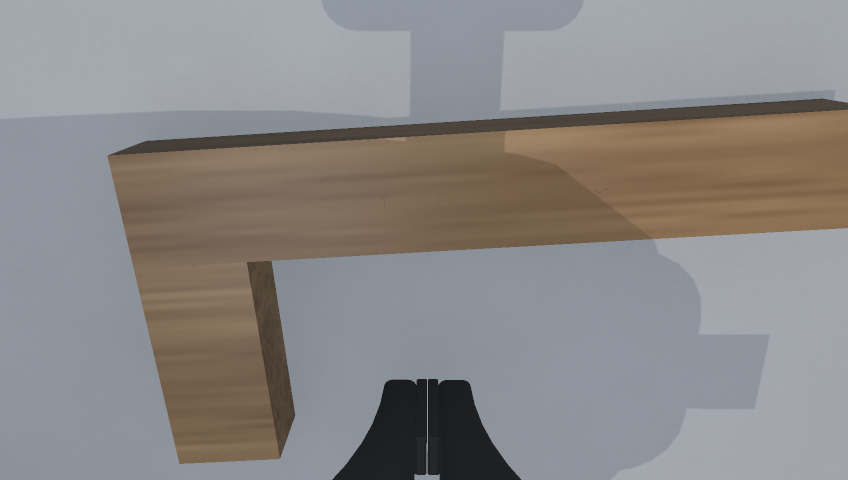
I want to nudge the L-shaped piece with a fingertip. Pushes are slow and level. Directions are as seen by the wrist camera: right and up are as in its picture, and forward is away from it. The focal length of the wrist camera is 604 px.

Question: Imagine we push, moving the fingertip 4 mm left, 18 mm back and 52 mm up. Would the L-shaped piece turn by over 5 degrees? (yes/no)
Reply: no

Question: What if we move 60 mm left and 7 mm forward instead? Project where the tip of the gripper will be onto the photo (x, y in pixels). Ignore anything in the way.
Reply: (159, 386)
